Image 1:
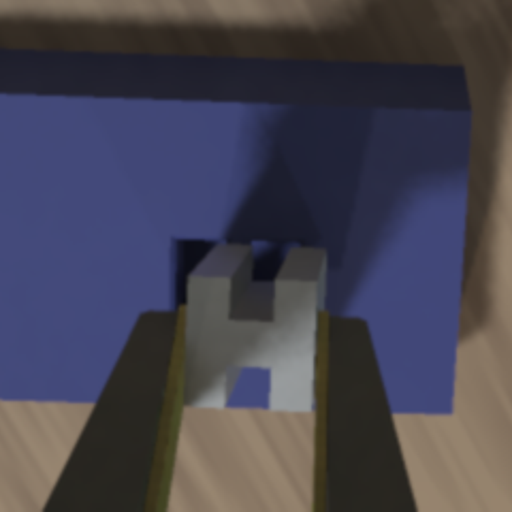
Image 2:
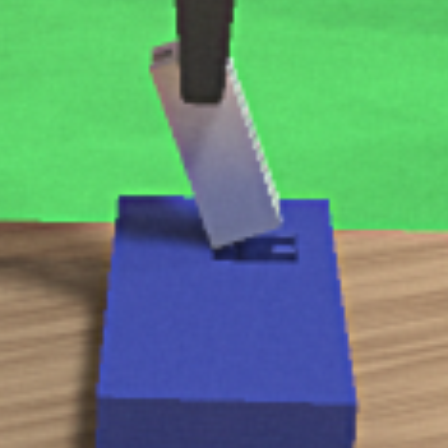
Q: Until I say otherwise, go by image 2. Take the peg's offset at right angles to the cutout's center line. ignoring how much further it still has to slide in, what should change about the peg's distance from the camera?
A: make it closer
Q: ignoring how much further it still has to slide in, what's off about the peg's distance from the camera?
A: it's too far
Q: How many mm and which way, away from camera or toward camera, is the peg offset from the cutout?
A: 3 mm away from the camera.
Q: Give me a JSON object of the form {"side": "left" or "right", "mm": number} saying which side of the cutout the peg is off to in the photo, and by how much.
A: {"side": "left", "mm": 1}
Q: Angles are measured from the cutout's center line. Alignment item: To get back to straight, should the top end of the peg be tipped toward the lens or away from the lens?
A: The top end should be tipped 3° away from the lens.
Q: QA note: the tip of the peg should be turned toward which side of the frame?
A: Left
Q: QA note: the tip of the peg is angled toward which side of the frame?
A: Right
